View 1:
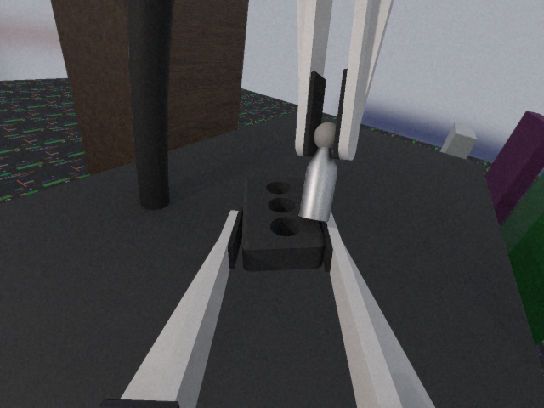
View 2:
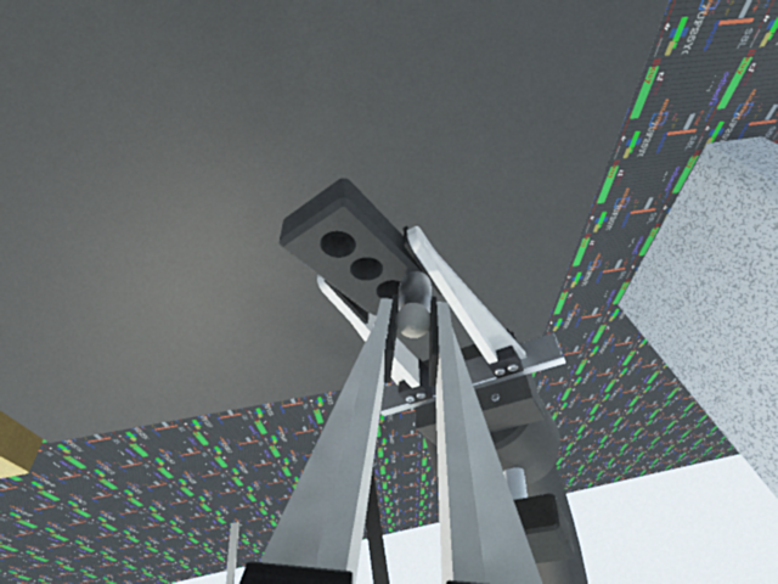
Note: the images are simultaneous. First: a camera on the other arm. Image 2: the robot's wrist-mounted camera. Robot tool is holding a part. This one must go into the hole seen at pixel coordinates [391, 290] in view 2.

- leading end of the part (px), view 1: (313, 219)
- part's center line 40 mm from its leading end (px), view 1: (327, 135)
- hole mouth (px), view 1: (285, 226)

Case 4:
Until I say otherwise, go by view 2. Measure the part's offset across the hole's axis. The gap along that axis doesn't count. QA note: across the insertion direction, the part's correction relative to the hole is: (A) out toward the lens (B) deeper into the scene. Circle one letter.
B

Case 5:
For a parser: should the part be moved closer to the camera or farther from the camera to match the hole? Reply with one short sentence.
It should be moved farther from the camera.
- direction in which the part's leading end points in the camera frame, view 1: [-0.16, 0.99, 0.06]

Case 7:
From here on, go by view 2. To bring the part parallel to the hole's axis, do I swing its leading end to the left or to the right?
left

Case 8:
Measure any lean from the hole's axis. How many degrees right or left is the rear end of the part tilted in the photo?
5° left.
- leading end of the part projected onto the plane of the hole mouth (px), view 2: (414, 279)
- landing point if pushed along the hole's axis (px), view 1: (312, 226)
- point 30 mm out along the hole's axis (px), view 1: (288, 170)
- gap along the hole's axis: 4 mm
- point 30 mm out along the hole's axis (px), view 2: (395, 342)
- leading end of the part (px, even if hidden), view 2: (415, 285)

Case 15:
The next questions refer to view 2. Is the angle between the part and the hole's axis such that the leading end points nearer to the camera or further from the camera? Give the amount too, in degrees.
further, 30°

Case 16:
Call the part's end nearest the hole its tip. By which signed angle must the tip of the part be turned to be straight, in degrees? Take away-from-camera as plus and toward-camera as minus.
-30°
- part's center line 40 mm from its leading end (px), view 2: (413, 320)

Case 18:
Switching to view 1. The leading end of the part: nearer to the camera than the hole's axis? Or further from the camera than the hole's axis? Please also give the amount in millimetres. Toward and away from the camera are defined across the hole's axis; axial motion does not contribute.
further, 2 mm

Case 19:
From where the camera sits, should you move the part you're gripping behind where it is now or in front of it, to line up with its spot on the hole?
In front

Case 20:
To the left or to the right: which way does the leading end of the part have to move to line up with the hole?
left

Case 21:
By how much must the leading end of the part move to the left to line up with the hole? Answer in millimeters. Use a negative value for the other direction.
13
